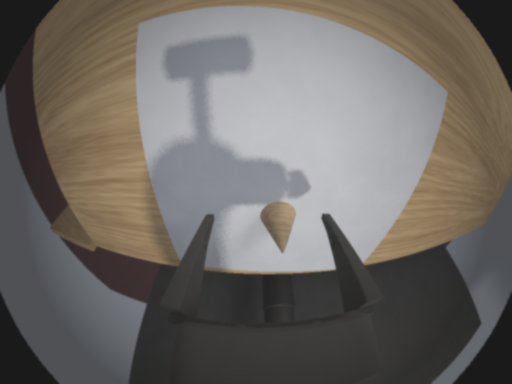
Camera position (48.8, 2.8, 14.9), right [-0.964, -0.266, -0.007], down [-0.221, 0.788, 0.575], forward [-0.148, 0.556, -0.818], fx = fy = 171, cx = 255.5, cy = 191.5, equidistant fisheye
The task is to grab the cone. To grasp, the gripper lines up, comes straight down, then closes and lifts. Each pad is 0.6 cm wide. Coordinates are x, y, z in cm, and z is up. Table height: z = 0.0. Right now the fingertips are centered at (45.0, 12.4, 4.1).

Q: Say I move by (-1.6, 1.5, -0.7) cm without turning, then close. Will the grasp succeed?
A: No.
